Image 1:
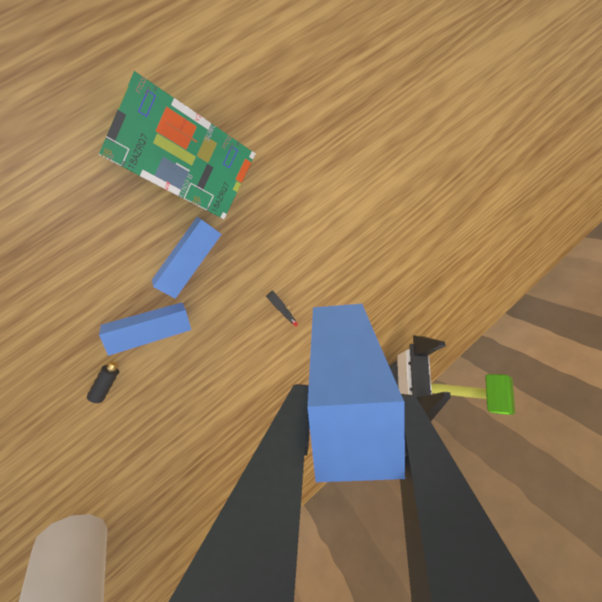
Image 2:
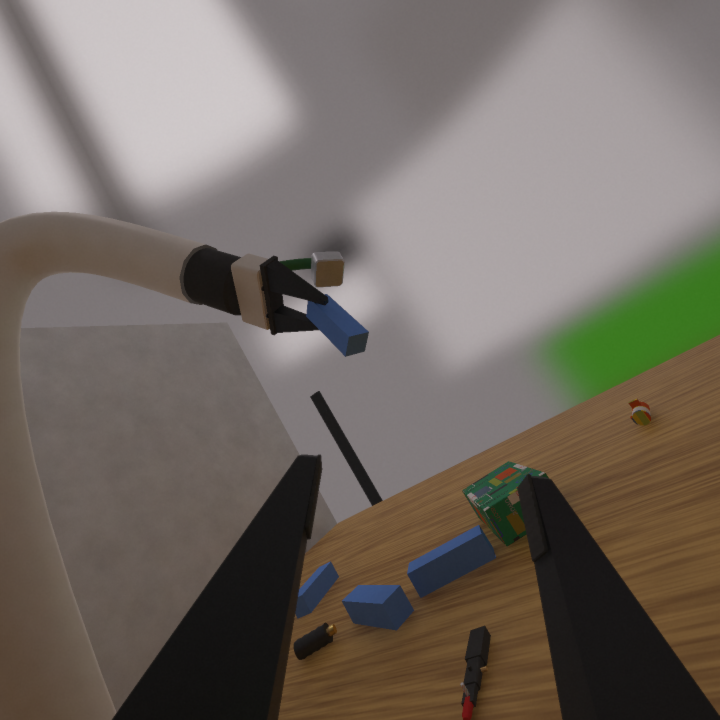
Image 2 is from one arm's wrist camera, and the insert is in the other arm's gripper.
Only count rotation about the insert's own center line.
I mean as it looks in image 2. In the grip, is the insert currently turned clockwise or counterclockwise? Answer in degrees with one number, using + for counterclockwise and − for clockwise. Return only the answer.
-9.8
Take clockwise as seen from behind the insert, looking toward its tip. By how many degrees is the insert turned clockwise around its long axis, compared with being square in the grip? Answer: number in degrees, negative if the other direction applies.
-9.8
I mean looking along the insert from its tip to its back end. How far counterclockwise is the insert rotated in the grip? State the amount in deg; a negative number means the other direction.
-9.8
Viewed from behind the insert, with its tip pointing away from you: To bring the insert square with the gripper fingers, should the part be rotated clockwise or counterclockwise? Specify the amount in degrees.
clockwise, 9.8°
